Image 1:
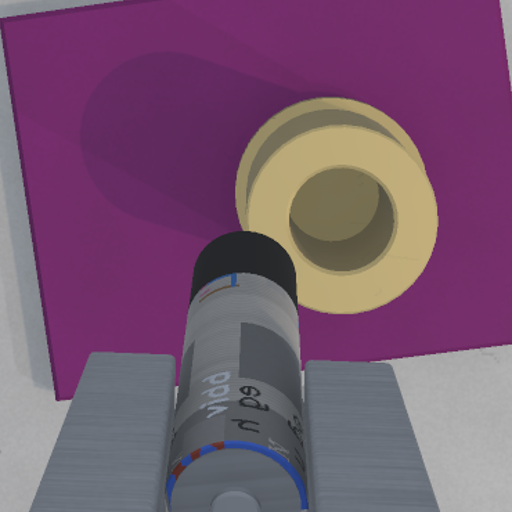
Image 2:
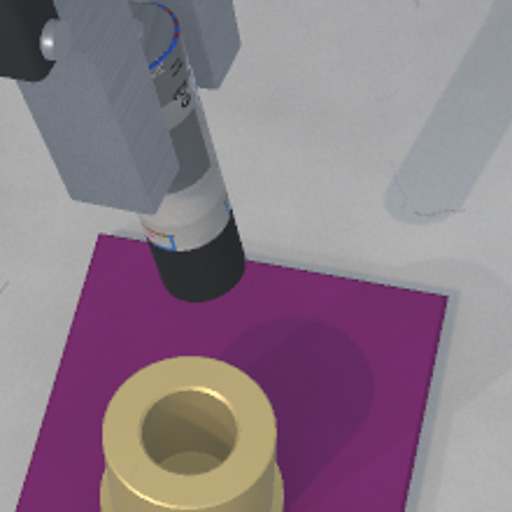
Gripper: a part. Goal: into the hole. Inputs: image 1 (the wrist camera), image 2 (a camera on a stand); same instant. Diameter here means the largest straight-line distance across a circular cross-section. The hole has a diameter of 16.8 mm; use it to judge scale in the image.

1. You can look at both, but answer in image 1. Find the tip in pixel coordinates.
(244, 277)
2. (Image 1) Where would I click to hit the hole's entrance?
(341, 220)
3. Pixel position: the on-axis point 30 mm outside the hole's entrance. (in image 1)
(358, 264)
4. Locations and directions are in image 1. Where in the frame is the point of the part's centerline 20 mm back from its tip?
(241, 350)
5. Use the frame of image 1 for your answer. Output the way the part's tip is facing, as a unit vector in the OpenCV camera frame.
[0.06, -0.26, 0.96]
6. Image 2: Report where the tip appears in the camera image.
(203, 268)
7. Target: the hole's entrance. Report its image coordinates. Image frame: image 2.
(189, 430)
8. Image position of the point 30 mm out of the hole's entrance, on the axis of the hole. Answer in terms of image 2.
(185, 336)
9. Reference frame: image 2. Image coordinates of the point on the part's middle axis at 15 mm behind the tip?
(183, 207)
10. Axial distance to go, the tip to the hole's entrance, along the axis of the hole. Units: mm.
26.2 mm
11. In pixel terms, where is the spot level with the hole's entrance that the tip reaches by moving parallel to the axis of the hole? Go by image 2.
(205, 354)
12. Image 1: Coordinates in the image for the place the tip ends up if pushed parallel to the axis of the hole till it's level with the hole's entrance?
(245, 237)
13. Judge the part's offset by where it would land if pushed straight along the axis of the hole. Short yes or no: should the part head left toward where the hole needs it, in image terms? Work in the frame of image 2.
Yes
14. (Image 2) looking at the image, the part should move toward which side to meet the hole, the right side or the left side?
the left side
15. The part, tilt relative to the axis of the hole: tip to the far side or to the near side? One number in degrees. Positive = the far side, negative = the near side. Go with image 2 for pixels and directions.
-5
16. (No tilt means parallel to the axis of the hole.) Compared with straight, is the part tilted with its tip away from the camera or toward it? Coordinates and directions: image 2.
It's tilted with its tip toward the camera.
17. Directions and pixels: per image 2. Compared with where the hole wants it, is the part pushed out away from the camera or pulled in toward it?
Pushed out
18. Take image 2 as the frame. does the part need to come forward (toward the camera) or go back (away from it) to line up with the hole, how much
forward, 15.3 mm
